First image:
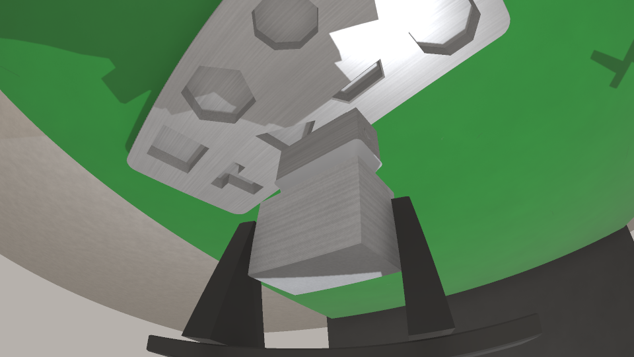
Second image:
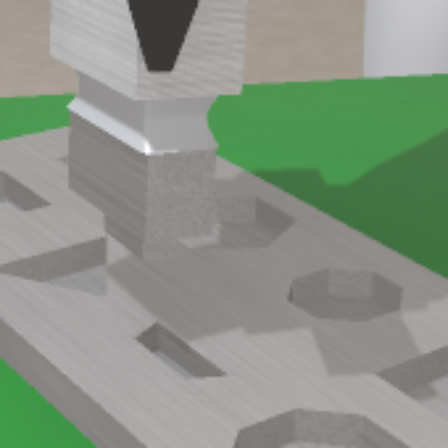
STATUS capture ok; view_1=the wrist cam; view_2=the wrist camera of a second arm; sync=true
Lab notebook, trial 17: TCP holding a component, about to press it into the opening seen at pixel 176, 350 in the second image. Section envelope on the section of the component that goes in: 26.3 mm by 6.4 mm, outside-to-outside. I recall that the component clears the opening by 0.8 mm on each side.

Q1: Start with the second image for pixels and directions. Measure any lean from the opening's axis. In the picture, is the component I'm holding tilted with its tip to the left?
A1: Yes
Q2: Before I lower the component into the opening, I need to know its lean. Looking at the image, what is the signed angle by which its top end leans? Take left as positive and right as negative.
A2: -4°
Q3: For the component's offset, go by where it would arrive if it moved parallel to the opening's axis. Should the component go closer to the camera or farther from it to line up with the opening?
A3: Closer
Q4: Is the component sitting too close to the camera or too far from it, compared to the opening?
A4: Too far
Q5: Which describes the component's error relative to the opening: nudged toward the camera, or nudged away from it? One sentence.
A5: It's nudged away from the camera.
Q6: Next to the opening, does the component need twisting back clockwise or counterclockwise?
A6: counterclockwise
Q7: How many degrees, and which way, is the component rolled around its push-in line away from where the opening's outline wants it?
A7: 6° clockwise.
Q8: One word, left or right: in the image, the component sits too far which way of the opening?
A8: left
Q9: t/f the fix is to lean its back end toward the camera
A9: true
